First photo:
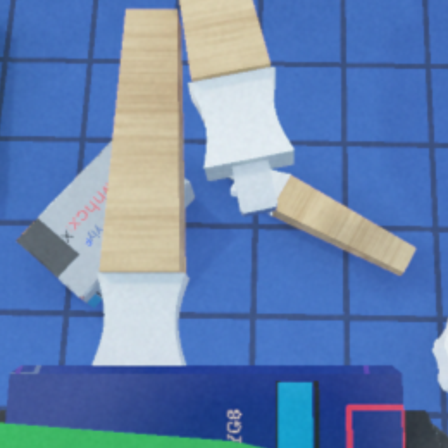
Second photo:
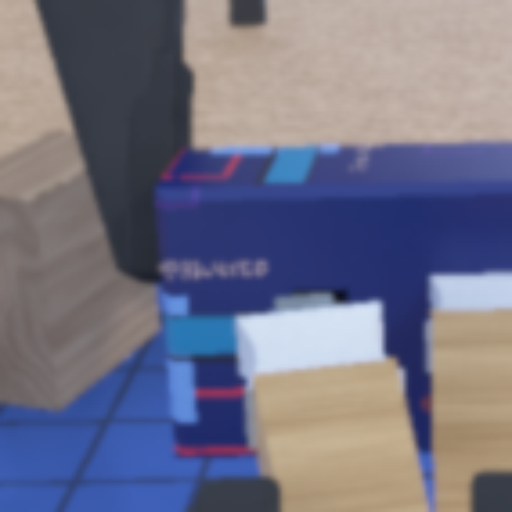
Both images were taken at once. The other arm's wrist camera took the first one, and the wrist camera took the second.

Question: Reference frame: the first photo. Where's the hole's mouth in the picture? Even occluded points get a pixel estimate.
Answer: (267, 367)
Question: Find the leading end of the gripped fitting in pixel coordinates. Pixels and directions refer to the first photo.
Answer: (260, 211)
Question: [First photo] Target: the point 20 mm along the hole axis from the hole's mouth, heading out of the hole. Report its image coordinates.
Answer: (268, 221)
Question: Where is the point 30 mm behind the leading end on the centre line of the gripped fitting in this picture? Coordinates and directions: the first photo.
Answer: (217, 14)
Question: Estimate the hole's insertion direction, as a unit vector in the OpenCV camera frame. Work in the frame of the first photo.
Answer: [0.00, 0.98, -0.22]
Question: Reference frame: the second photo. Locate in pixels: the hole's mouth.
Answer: (320, 302)
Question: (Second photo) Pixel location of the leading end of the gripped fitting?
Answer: (303, 304)
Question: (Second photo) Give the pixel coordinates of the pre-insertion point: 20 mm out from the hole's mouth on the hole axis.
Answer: (295, 384)
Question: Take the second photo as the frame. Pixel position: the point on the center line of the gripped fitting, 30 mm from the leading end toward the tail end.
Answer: (344, 488)
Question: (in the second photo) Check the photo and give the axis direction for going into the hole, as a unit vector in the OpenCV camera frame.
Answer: [-0.01, -0.23, 0.97]
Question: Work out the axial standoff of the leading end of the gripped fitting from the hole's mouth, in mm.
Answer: 19.6 mm
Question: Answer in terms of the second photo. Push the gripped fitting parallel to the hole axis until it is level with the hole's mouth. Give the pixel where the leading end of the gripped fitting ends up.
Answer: (326, 232)
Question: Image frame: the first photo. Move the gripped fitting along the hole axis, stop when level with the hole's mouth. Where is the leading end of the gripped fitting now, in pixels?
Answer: (259, 365)
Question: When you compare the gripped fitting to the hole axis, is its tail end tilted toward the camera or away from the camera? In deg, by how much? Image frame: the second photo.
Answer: away, 0.2°
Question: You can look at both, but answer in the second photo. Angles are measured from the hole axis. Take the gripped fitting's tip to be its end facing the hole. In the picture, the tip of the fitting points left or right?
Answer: left
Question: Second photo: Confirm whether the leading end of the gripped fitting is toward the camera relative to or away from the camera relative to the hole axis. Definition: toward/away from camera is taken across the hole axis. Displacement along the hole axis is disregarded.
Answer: toward
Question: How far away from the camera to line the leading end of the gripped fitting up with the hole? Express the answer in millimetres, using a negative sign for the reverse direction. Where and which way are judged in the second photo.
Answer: 7.3
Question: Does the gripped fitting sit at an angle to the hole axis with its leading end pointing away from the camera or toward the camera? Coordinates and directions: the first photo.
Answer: toward
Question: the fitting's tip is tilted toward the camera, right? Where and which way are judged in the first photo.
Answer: yes
